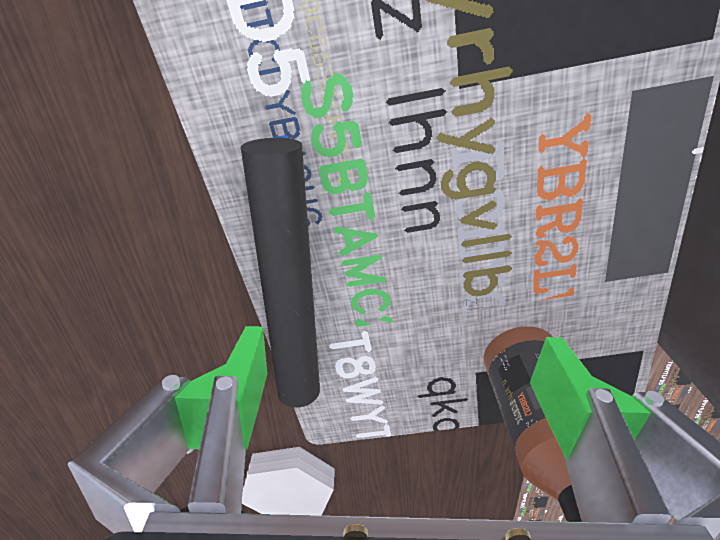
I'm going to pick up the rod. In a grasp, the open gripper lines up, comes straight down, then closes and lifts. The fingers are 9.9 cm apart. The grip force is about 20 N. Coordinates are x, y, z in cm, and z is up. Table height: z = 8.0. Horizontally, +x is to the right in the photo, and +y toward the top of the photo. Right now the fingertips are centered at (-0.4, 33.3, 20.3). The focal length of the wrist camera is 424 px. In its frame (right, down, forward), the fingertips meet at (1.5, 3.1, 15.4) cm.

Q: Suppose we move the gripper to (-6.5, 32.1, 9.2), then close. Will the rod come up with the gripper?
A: Yes
